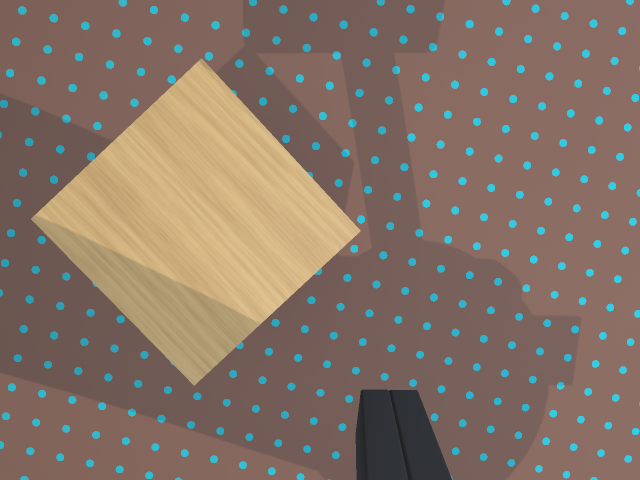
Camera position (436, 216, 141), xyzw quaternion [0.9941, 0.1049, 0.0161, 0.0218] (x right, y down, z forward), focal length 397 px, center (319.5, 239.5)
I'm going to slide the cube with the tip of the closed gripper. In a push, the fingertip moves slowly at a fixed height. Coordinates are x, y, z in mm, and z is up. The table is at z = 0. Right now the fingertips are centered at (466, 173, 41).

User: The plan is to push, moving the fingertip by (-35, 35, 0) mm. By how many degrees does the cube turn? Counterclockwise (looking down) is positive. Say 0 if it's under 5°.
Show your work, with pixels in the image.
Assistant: The push goes from (384, 408) to (278, 249).
In the image, it goes mostly up.
The center of mass is at (222, 224). Projected to the push's height, it's at (210, 224).
The push's line passes right of the center of mass.
Pushing up, right of the center of mass, turns it counterclockwise.
Answer: 15
